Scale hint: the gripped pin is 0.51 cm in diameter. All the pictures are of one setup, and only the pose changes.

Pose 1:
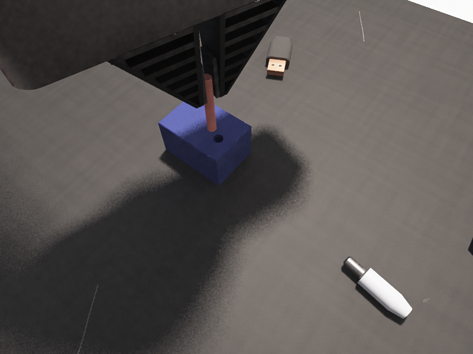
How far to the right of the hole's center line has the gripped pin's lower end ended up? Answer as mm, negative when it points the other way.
-2.9
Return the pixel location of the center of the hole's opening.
(218, 138)
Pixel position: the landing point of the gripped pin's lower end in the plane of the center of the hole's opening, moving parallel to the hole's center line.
(212, 132)

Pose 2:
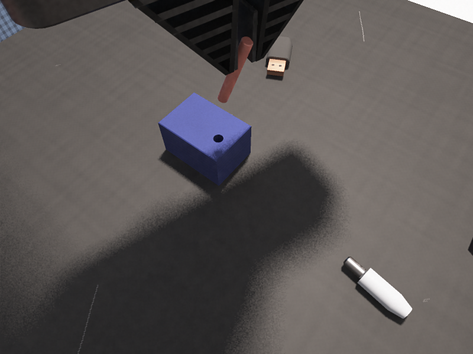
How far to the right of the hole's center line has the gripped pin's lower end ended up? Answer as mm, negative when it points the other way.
3.7
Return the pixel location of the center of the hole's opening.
(218, 138)
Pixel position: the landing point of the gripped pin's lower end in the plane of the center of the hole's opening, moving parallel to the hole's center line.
(225, 138)

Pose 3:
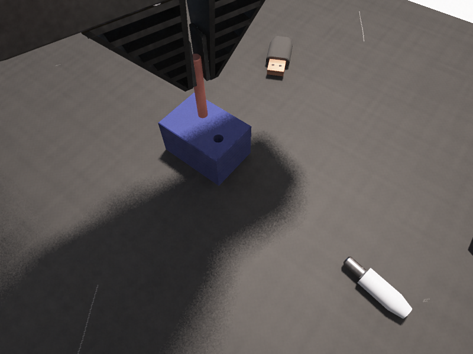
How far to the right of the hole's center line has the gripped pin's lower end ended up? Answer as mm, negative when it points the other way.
-6.7
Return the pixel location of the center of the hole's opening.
(218, 138)
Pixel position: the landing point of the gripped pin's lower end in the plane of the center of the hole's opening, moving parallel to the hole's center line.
(205, 134)

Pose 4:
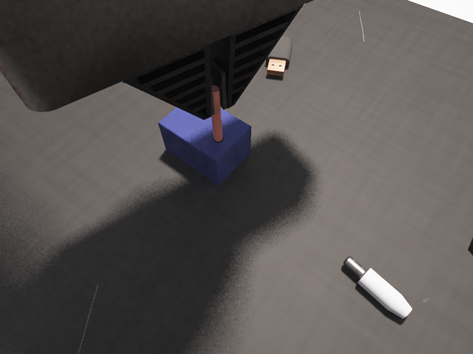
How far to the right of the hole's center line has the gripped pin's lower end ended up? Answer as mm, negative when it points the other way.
0.0
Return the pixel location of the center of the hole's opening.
(218, 138)
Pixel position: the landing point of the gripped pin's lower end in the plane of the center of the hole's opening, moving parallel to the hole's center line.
(218, 138)
